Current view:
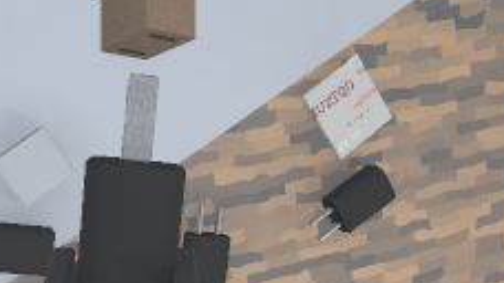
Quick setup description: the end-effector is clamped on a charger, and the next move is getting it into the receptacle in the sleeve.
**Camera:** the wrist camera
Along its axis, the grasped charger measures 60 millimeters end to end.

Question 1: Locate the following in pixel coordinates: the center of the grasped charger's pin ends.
(143, 77)
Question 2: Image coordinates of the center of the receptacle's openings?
(146, 45)
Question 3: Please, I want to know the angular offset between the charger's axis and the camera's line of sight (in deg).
84.5 degrees
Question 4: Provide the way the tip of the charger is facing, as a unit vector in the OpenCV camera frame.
[0.10, -0.98, -0.15]
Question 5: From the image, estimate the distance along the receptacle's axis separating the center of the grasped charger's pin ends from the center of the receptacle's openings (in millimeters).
6.7 mm
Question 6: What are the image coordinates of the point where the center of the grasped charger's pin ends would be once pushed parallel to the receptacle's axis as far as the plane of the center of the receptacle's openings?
(143, 47)
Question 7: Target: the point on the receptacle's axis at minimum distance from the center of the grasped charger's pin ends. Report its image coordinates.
(146, 75)
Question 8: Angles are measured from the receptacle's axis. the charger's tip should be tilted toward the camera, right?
no
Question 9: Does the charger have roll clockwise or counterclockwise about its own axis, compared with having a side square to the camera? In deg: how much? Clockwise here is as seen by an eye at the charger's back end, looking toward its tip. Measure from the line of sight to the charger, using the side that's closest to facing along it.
clockwise, 2.5 degrees
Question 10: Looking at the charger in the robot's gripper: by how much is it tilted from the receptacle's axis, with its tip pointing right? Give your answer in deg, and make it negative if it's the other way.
5.7
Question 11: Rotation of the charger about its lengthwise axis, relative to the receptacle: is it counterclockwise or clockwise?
counterclockwise
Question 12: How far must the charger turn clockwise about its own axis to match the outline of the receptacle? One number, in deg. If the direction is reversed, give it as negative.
28.7
